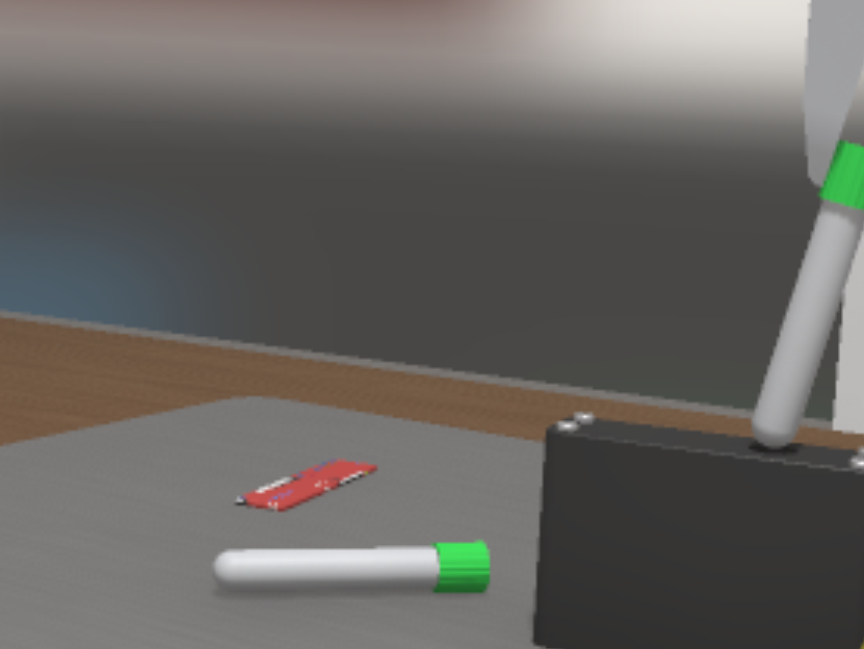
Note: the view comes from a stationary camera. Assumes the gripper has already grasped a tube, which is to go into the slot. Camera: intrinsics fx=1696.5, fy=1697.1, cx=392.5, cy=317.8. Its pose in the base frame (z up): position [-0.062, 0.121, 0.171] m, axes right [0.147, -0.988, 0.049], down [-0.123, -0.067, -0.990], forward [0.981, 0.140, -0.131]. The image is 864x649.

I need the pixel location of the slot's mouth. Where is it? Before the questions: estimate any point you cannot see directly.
[773, 449]
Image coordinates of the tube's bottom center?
[767, 446]
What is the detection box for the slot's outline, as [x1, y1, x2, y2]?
[748, 444, 798, 454]
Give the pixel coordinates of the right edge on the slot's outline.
[798, 451]
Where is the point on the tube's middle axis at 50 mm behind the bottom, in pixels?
[829, 258]
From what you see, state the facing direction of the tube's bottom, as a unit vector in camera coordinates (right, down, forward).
[-0.27, 0.95, 0.17]
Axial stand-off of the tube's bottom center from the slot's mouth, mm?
0 mm
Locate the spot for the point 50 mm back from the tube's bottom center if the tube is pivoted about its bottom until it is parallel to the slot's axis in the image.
[783, 250]
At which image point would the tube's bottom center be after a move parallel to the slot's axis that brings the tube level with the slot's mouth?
[767, 447]
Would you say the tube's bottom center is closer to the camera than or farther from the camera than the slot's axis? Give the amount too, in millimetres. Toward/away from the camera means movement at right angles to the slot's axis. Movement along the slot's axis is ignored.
Hard to tell from this view: probably between 9 mm closer and 8 mm farther. A closer look or another angle would help.
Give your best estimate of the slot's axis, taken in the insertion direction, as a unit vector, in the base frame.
[0.00, 0.00, -1.00]
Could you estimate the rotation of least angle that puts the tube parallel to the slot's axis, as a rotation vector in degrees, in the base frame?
[-13, 1, 0]
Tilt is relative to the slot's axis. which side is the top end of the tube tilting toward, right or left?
right
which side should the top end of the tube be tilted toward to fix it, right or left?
left
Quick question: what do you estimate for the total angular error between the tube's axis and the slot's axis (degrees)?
13°
